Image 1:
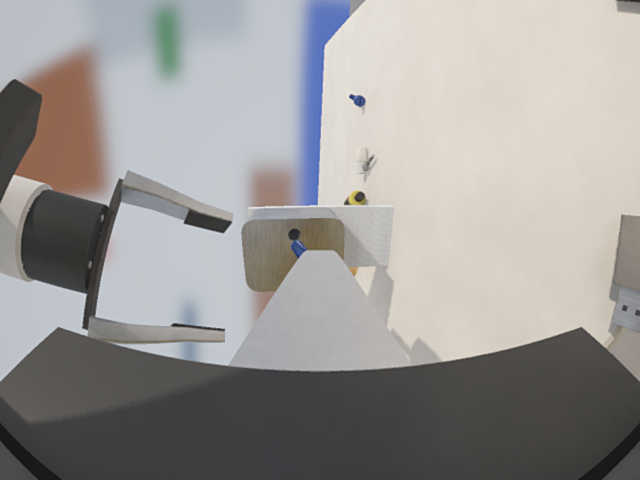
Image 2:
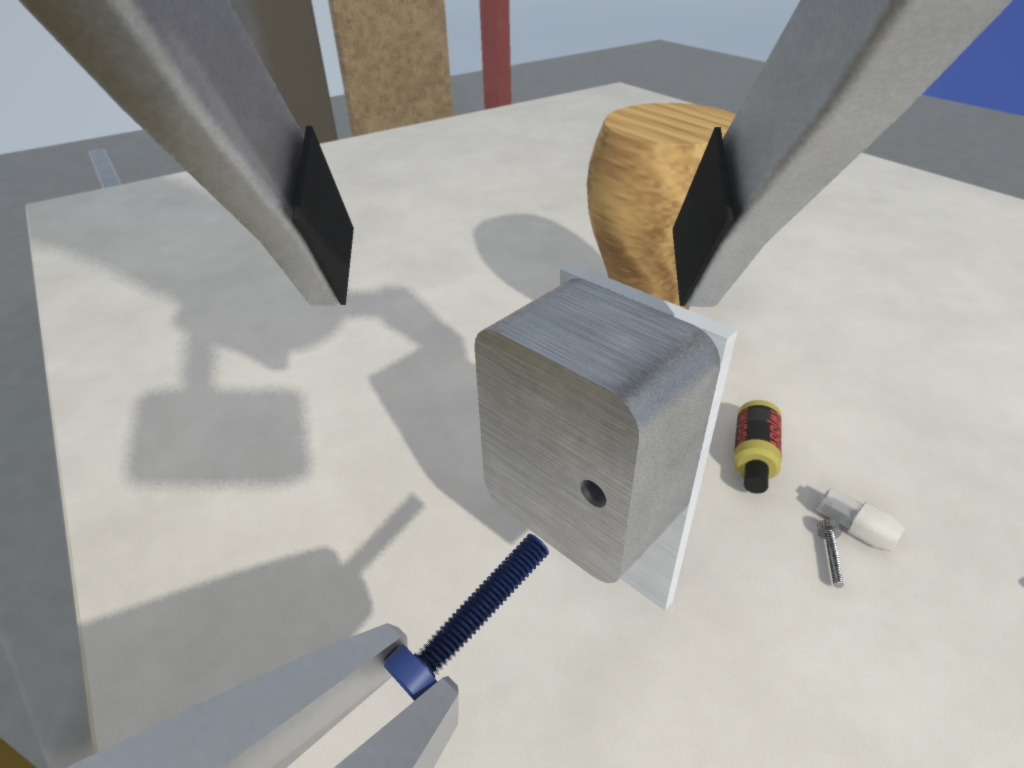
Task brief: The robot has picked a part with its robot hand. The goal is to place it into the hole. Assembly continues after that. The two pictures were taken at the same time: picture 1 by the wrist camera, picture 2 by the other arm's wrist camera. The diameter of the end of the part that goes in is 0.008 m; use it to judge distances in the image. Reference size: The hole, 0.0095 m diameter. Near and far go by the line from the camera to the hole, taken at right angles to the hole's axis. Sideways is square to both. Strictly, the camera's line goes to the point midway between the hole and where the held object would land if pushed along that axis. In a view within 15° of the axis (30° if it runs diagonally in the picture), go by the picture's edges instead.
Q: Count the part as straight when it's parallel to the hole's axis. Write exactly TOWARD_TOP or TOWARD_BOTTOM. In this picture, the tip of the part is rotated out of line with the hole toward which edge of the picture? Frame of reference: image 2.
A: TOWARD_TOP
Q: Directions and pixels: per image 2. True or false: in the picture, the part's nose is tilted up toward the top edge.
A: True
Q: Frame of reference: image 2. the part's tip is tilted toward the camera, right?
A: yes
